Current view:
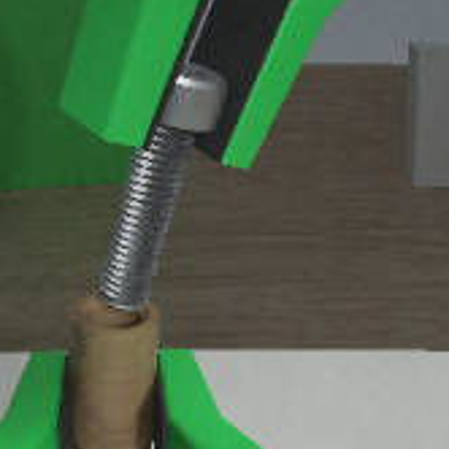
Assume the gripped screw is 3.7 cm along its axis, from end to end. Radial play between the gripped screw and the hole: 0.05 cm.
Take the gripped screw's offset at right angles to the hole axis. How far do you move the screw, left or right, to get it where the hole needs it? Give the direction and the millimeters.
1.2 mm left

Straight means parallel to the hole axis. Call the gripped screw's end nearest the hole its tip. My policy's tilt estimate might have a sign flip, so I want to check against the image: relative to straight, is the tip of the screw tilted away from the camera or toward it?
The tip is tilted away from the camera.

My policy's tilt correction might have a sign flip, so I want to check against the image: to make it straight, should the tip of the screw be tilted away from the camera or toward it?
The tip should be tilted toward the camera.

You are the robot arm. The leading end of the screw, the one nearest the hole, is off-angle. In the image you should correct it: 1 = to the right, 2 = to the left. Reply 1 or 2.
1

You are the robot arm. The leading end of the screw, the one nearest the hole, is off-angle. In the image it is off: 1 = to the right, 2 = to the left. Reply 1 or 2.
2

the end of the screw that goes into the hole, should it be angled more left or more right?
right

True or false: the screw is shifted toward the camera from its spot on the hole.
False

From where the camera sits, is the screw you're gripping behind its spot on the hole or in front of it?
Behind

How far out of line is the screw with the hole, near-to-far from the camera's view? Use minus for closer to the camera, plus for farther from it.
+3.1 mm
